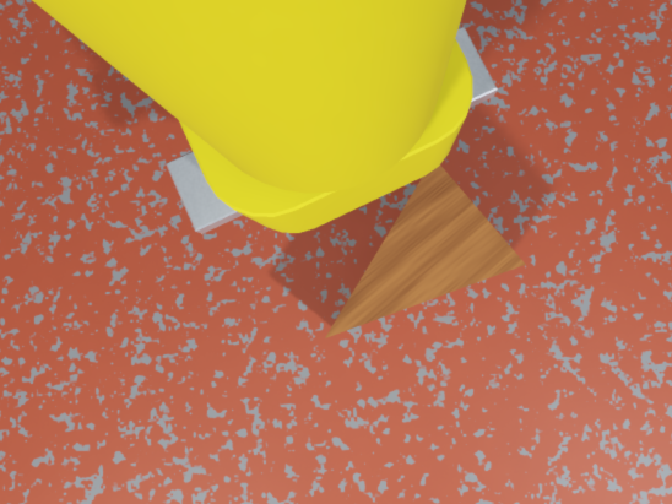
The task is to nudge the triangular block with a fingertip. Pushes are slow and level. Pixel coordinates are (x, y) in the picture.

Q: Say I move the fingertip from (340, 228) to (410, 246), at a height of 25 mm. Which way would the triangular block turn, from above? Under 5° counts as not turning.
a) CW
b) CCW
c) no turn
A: c
